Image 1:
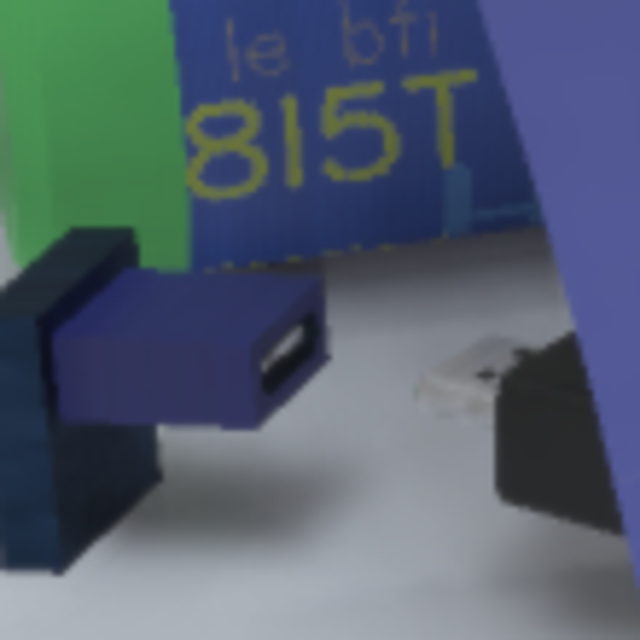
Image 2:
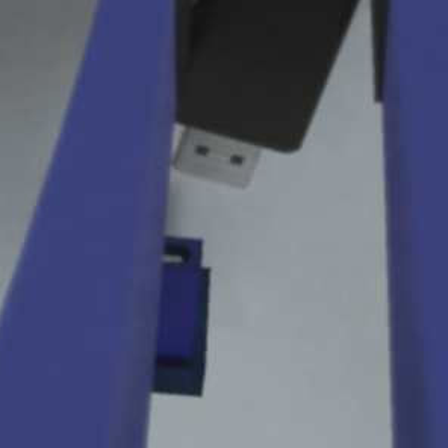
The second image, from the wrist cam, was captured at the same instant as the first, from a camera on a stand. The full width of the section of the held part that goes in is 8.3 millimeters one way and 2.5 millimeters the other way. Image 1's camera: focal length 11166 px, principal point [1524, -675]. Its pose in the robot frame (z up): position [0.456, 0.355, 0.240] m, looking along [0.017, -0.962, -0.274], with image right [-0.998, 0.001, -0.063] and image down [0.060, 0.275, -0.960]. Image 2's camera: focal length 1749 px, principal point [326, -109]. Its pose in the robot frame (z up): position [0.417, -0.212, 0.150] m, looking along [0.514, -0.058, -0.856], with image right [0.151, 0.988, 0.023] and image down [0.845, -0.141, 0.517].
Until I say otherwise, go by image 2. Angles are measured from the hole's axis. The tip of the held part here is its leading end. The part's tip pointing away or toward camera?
toward
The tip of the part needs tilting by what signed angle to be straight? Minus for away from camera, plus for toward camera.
-7°
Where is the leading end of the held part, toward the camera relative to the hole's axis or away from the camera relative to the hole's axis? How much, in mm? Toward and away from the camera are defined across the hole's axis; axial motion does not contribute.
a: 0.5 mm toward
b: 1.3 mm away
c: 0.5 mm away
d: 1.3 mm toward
d
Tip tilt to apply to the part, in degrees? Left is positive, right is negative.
-11°
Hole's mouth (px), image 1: [290, 353]
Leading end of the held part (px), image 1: [454, 371]
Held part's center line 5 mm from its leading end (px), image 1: [529, 391]
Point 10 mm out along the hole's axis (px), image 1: [451, 361]
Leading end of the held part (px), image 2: [209, 175]
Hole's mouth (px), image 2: [150, 251]
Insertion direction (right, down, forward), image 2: [-0.14, 0.85, 0.51]
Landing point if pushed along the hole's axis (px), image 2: [197, 265]
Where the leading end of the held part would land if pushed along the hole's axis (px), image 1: [253, 360]
